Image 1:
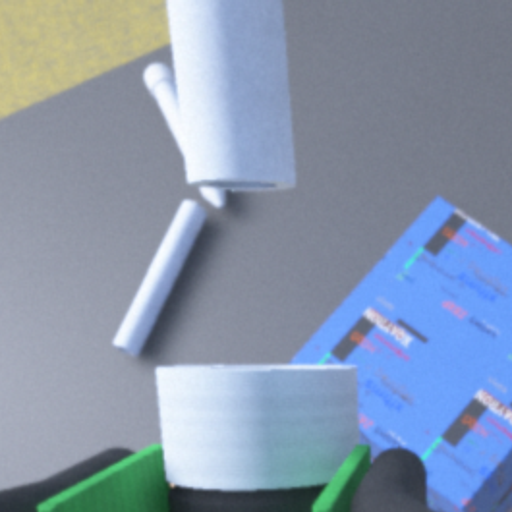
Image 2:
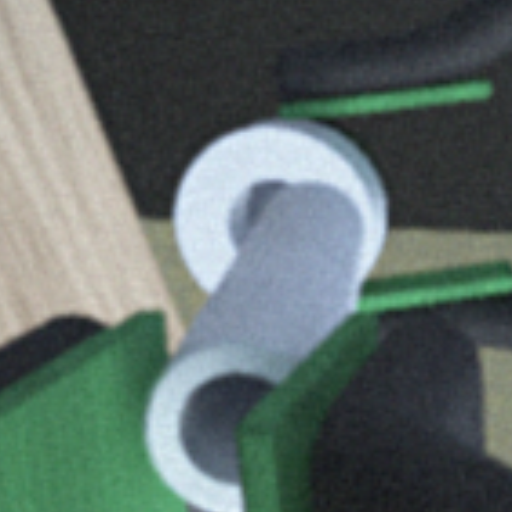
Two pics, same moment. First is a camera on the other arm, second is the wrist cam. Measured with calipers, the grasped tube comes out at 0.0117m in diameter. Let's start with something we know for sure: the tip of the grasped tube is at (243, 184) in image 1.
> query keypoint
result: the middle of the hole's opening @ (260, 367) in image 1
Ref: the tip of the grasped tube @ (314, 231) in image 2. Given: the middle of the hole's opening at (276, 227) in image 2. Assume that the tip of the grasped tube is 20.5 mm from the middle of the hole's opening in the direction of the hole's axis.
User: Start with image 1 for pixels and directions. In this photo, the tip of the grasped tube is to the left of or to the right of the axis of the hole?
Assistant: left

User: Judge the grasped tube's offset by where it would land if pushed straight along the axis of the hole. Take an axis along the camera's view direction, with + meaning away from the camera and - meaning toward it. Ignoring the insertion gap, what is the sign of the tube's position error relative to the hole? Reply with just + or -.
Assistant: -

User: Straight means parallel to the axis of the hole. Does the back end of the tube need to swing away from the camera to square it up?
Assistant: Yes

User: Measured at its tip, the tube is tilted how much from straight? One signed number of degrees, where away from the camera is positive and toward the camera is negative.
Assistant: +5°
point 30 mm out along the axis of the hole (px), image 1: (244, 114)
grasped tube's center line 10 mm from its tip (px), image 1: (233, 85)
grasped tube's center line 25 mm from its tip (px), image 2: (299, 270)
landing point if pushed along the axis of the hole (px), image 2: (338, 206)
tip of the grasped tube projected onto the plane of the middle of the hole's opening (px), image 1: (254, 368)
